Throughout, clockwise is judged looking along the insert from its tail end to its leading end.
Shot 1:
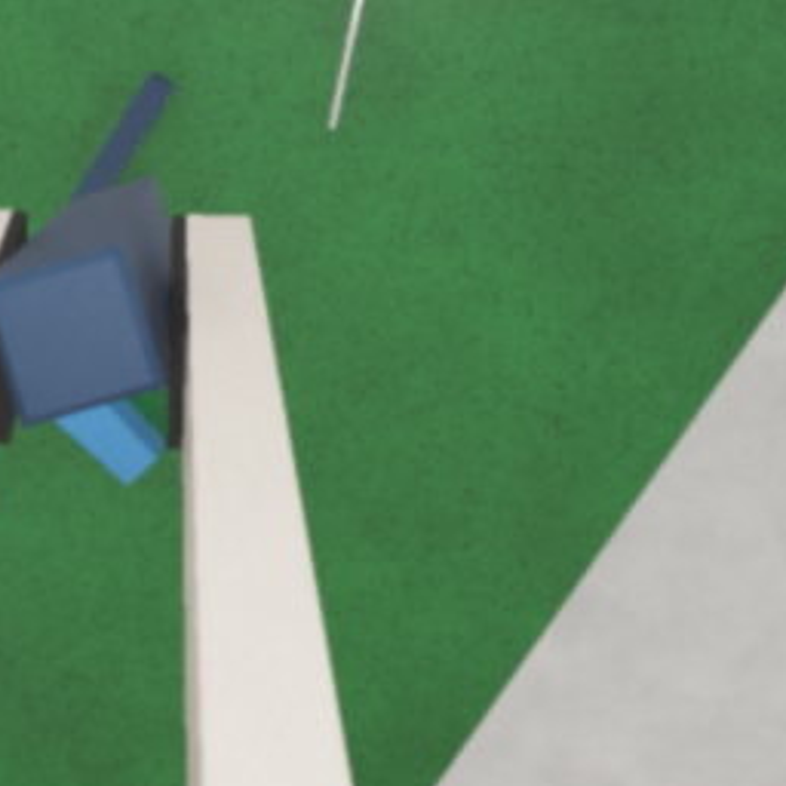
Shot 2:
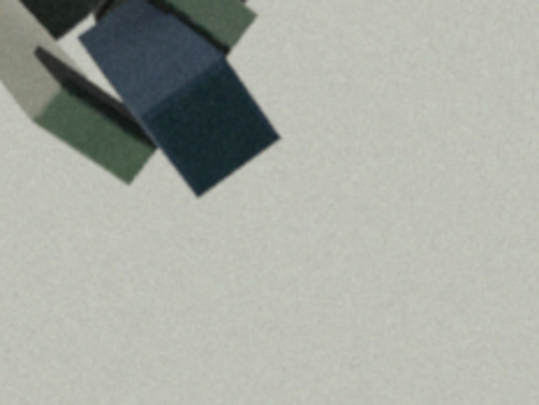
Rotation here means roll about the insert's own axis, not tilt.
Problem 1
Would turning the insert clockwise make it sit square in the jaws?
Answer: Yes
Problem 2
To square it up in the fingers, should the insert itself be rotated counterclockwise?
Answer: No
